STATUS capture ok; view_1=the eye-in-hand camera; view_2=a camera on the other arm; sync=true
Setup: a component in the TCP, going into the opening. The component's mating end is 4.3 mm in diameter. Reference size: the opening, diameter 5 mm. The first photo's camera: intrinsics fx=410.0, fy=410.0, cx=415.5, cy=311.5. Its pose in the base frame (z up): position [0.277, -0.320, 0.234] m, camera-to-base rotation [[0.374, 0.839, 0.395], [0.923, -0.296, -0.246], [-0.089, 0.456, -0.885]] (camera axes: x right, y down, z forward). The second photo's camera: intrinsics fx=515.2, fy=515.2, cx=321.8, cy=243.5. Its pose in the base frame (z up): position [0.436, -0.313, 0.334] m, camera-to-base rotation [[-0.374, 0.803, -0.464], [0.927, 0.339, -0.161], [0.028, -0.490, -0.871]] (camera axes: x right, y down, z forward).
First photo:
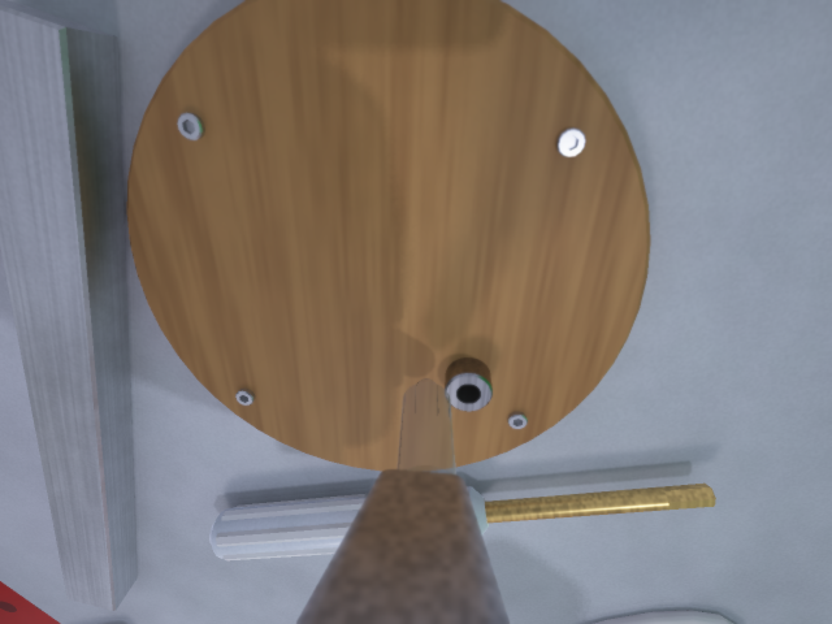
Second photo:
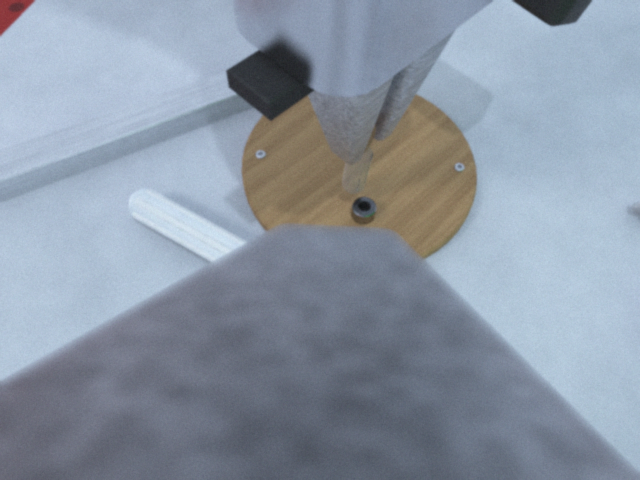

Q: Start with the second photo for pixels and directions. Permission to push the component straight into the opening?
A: No. Tilt the component's back end 3 degrees left and 2 degrees to the far side, pivoting on its tip. Move the component 5.8 mm right and 6.2 mm to the near side. Then slide it straight in.
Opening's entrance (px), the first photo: [468, 394]
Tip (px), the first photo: [426, 385]
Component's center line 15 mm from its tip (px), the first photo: [426, 441]
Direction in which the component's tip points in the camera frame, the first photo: [0.02, -0.46, 0.89]
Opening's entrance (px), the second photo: [364, 206]
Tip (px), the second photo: [351, 190]
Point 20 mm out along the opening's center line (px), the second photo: [370, 174]
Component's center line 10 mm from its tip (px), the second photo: [355, 176]
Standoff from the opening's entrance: 0.3 mm
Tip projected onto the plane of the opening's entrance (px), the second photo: [351, 191]
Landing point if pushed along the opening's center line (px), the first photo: [426, 384]
